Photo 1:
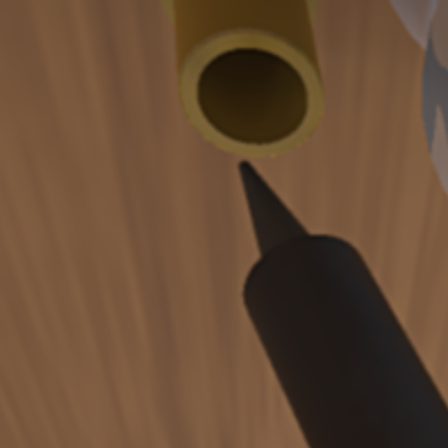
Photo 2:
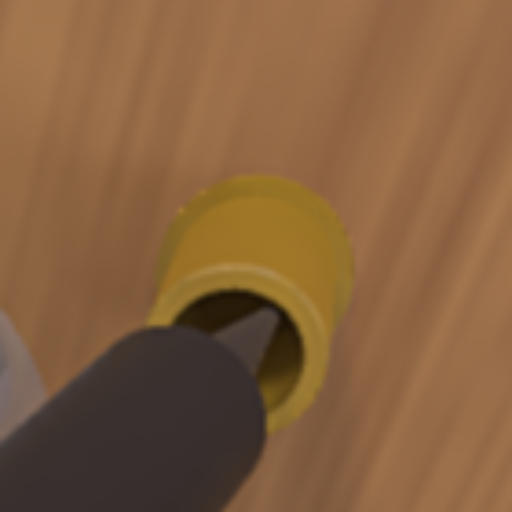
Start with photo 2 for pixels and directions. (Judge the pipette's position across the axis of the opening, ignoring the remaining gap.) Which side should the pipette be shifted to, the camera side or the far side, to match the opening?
The far side, 6.7 mm.
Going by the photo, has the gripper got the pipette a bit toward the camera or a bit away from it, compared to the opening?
A bit toward the camera, 6.7 mm.
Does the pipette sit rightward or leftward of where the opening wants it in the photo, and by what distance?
Rightward, 2.6 mm
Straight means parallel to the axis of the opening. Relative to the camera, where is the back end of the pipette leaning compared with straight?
Away from the camera
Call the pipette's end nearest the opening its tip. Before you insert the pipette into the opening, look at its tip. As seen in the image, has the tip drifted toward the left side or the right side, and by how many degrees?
The right side, 13 degrees
